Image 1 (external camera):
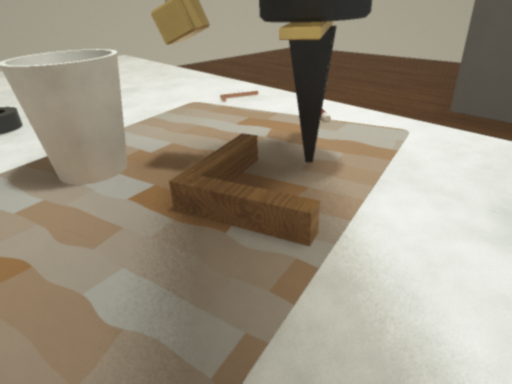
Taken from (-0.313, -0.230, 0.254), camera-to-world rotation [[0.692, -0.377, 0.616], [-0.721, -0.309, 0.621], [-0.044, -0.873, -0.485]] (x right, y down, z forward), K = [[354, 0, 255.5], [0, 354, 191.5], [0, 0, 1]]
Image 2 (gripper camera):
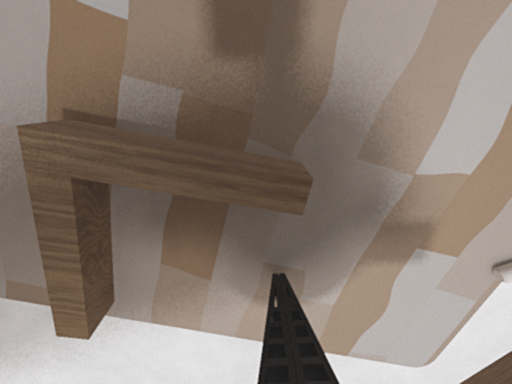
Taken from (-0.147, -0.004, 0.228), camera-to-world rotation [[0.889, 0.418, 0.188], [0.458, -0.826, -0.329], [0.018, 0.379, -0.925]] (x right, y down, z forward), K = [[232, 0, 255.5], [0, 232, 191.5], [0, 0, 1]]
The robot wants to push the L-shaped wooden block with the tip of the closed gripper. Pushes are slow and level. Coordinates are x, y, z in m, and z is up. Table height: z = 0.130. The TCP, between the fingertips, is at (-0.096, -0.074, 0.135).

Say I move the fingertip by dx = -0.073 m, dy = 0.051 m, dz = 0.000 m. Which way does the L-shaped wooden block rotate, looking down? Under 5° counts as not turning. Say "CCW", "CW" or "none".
CCW

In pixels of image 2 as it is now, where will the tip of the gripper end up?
(177, 117)

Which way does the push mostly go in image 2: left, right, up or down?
up

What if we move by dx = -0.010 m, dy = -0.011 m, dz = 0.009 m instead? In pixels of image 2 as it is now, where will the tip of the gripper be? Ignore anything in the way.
(250, 299)
